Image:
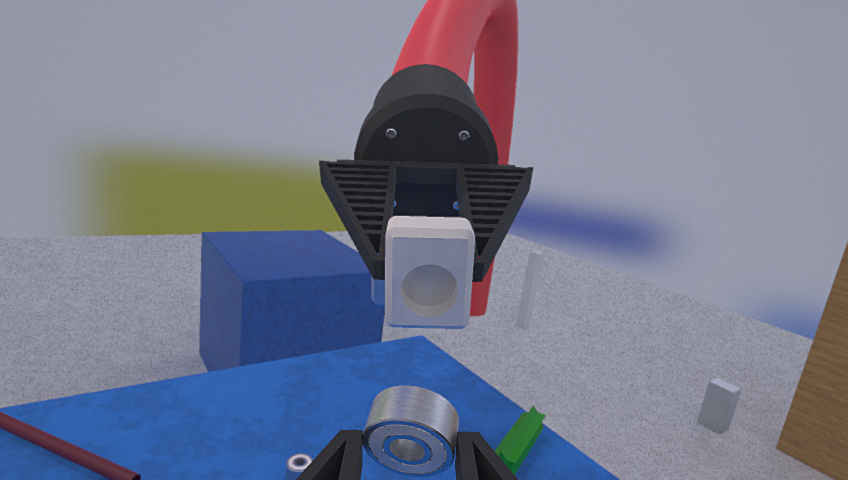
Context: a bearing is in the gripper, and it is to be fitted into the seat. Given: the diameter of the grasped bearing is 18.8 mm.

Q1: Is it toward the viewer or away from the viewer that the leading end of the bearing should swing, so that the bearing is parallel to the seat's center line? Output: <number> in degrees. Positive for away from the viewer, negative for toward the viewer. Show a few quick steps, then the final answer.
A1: If it were straight, the bearing would be seen about 39° from end-on
It's seen about 54° from end-on
Its back end leans 54 - 39 = 15° away from the viewer, so its leading end points toward the viewer
Answer: 15

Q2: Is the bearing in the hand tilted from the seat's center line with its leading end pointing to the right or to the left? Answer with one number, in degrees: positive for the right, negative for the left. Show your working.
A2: Leading end at x=415, y=415
10 mm back along its center line: x=405, y=458
If it were straight, that would be at x=414, y=450
The difference has a component of 10.2 px to the left
At about 5.15 px/mm, that's 10.2 / 5.15 = 2.0 mm
Its back end leans asin(2.0 / 10) = 12° that way, so its leading end points to the right
Answer: 12

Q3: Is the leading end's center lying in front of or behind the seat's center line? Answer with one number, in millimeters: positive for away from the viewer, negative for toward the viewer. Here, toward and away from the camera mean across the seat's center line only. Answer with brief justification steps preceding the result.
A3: Leading end at x=415, y=415, seat at x=429, y=291
Gap along the axis ≈ 61.7 mm
Pushed straight in, it lands at x=415, y=293
Its miss has a component of 1.4 px away from the viewer
Scale that way ≈ 2.73 px/mm
Offset = 1.4 / 2.73 = 0.5 mm
Answer: 0.5

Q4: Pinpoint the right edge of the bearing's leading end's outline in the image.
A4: x=458, y=421

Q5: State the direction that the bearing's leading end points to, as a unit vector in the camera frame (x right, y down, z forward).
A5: [0.18, -0.55, 0.82]

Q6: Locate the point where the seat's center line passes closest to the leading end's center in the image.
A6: x=437, y=413
